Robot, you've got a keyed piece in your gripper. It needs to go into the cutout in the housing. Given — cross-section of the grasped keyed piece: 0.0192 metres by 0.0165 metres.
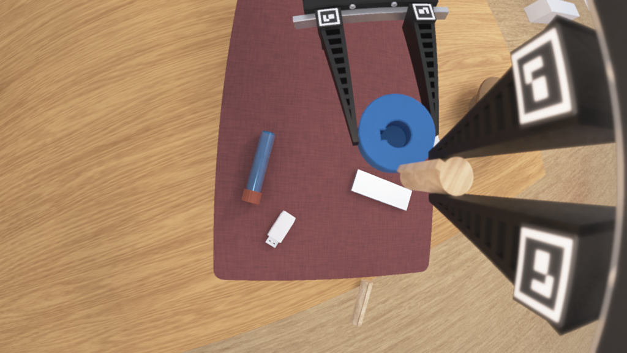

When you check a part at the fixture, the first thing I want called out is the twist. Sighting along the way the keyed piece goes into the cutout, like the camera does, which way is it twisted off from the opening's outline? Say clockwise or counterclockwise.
clockwise
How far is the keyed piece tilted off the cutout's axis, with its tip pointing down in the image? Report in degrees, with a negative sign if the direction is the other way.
-1.9
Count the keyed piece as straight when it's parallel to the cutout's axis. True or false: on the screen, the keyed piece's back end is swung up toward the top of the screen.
False
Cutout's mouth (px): (398, 133)
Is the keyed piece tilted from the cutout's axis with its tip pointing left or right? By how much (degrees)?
Left, 4.2°
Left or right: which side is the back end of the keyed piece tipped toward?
Right
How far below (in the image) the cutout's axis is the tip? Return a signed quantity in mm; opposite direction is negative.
+30
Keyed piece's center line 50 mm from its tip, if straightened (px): (436, 172)
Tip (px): (412, 176)
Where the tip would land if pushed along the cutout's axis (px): (407, 177)
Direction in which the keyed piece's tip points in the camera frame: [0.02, 0.00, 1.00]
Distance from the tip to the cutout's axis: 30 mm
